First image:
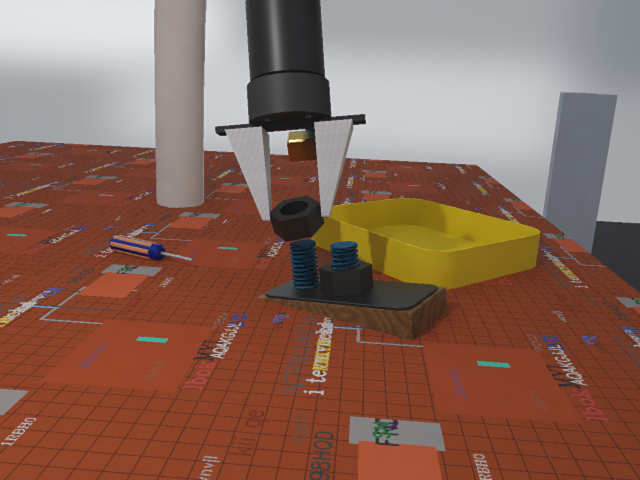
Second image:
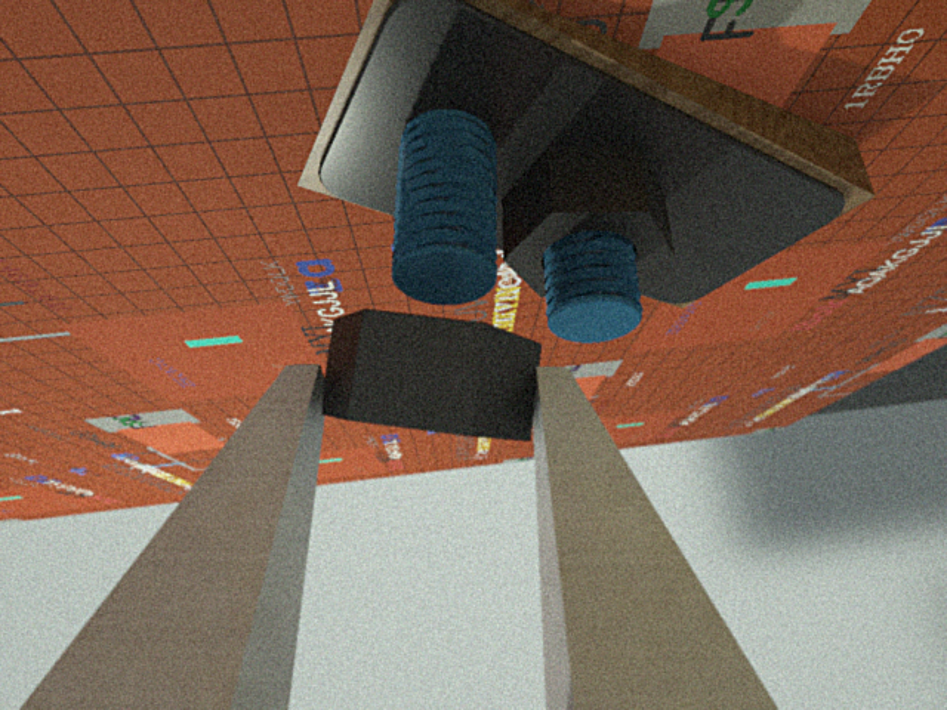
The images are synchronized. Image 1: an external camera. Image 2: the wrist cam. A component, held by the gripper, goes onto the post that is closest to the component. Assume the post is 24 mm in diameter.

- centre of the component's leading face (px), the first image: (299, 228)
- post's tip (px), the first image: (302, 242)
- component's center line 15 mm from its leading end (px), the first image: (295, 213)
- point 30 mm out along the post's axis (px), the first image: (299, 207)
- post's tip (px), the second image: (444, 280)
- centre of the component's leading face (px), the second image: (436, 330)
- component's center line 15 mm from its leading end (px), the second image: (427, 401)
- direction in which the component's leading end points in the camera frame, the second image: [0.13, -0.99, 0.10]
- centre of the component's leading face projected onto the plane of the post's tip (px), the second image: (438, 281)
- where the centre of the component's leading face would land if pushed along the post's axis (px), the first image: (300, 242)
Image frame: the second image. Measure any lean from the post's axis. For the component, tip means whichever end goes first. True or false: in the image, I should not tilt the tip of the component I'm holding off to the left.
False
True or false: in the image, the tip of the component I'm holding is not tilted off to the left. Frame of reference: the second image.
True
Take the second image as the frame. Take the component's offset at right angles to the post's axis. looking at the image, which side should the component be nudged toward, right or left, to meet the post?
right
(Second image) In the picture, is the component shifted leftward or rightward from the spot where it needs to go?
It's shifted leftward.
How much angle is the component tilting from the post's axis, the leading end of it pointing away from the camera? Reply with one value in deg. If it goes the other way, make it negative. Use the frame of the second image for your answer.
-20
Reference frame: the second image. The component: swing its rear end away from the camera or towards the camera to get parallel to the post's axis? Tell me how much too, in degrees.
20 deg towards
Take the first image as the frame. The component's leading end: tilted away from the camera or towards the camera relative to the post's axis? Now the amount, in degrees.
19 deg away
